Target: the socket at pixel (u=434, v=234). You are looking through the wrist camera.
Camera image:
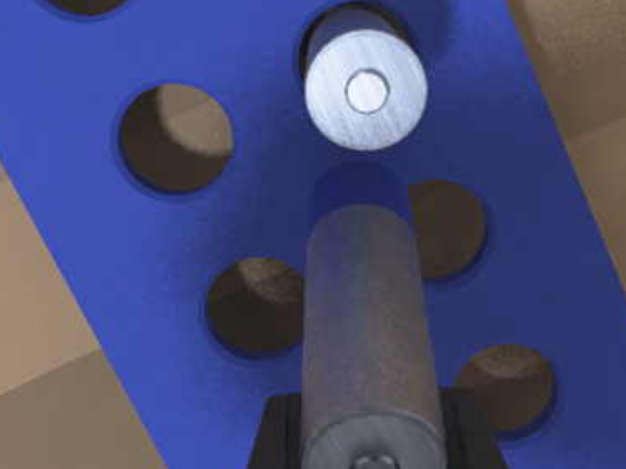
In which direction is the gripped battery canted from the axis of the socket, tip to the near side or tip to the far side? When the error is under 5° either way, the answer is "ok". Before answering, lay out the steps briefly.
If it were straight, the gripped battery would be seen about 15° from end-on
It's seen about 30° from end-on
Its back end leans 30 - 15 = 15° to the far side, so its tip points to the near side
=> Near side

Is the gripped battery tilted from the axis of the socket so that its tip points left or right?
Right

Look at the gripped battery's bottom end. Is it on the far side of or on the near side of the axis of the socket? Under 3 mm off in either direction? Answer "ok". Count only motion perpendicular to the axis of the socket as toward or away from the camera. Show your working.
Tip at [358, 204], socket at [434, 234]
Gap along the axis ≈ 10.4 mm
Pushed straight in, it lands at [356, 187]
Its miss has a component of 67.5 px to the near side
Scale that way ≈ 6.33 px/mm
Offset = 67.5 / 6.33 = 10.7 mm
=> Near side
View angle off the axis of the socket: 18°
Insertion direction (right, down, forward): [-0.06, -0.20, 0.98]
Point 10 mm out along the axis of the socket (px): [442, 254]
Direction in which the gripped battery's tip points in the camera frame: [-0.05, -0.45, 0.89]
